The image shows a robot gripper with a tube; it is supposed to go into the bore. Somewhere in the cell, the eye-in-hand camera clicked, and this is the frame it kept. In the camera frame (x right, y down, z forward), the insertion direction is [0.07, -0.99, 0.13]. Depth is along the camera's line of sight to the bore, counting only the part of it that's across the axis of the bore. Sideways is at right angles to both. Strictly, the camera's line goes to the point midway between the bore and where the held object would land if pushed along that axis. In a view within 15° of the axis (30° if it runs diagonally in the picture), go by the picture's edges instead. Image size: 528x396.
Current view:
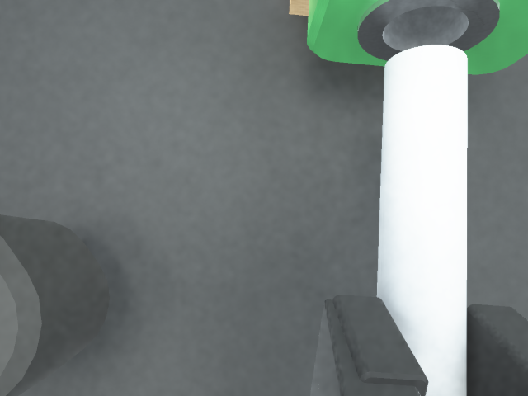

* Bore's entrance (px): (423, 31)
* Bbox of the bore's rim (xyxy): [382, 6, 468, 51]
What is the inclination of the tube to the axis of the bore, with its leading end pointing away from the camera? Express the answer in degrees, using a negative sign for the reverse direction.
0
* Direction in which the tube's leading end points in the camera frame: [0.07, -0.99, 0.13]
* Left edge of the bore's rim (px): (382, 37)
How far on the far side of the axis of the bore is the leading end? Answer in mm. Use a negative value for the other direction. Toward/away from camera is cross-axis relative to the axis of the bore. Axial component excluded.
0.2
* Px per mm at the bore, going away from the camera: 2.5
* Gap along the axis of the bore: 7.8 mm
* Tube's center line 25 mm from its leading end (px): (422, 179)
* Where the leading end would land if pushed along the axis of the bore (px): (424, 31)
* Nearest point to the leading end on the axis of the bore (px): (423, 65)
